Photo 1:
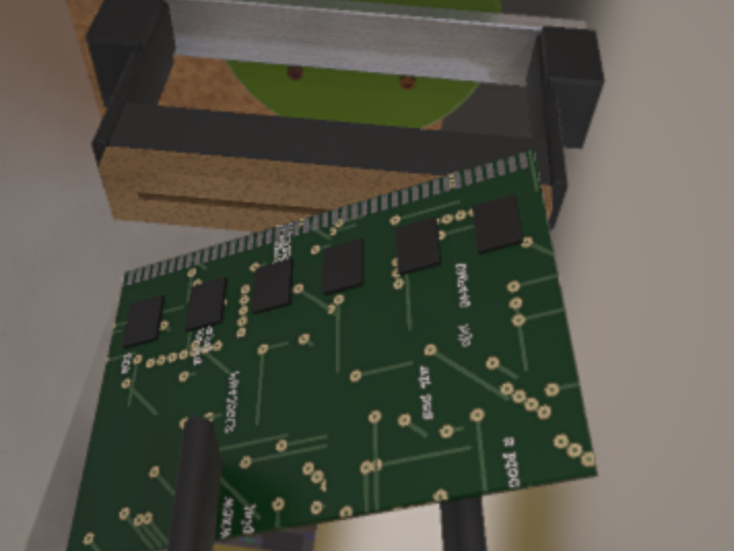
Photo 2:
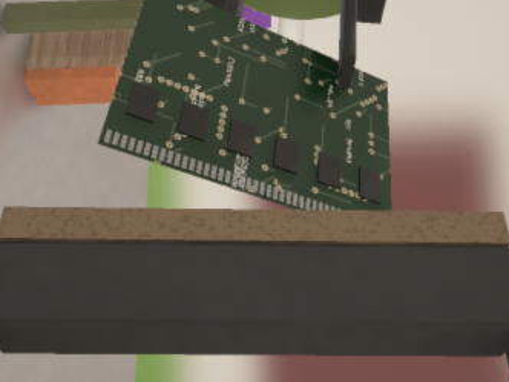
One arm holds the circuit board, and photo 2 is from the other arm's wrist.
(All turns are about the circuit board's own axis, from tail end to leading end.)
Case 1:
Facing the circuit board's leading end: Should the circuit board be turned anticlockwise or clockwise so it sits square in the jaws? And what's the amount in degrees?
Anticlockwise, 26°

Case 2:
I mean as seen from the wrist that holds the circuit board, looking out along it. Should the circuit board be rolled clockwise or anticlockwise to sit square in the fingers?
Clockwise

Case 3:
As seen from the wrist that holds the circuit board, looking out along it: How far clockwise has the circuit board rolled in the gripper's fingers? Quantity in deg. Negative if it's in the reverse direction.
-26
